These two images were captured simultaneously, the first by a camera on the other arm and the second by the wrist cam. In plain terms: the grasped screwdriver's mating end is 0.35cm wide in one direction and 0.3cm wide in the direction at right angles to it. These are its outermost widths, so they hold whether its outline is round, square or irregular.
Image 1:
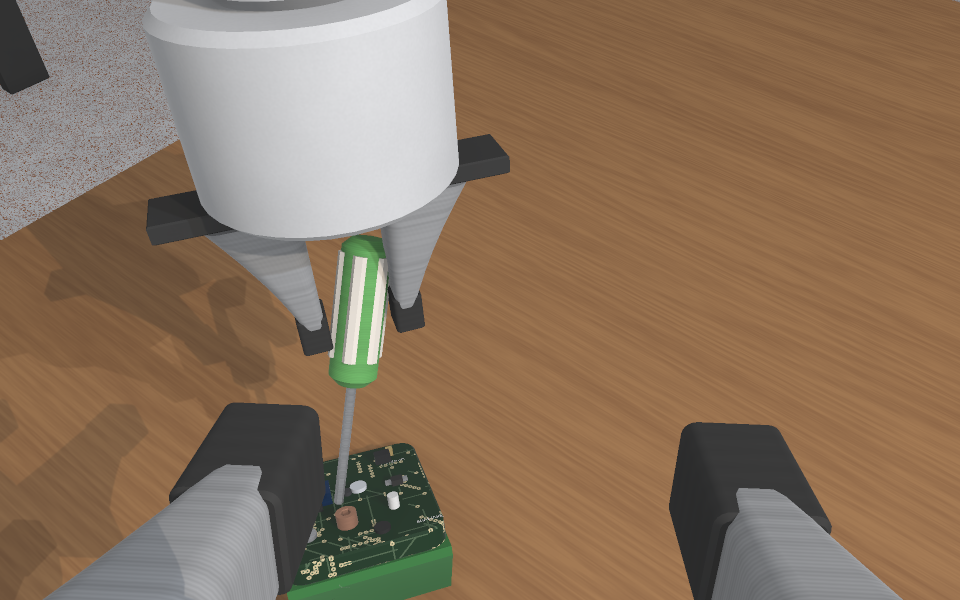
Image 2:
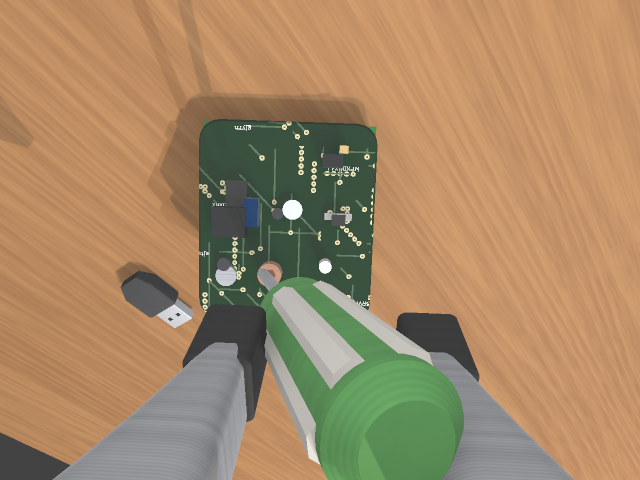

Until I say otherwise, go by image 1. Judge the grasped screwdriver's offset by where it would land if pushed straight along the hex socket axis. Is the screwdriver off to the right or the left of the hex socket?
It's off to the left.

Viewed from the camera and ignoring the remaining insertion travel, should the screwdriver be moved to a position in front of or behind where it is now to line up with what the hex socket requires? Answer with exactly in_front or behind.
in_front

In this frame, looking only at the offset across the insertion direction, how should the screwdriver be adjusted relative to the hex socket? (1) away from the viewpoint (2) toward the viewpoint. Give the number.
2

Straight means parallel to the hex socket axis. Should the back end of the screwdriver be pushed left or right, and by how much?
Left, 16°

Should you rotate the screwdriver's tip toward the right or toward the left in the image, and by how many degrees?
Toward the right, 16°

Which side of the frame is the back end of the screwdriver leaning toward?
Right
